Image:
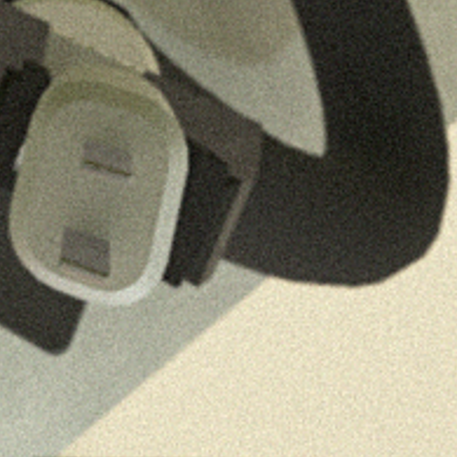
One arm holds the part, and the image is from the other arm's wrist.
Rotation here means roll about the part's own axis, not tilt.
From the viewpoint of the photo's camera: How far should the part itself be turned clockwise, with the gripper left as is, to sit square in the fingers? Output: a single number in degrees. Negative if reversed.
10
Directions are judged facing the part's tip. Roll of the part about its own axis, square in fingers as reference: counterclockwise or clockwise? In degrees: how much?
counterclockwise, 10 degrees
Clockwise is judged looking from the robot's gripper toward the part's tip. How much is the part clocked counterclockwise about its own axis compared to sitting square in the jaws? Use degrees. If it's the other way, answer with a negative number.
-10
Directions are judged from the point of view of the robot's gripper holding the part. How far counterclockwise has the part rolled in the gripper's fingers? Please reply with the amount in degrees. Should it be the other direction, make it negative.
-10
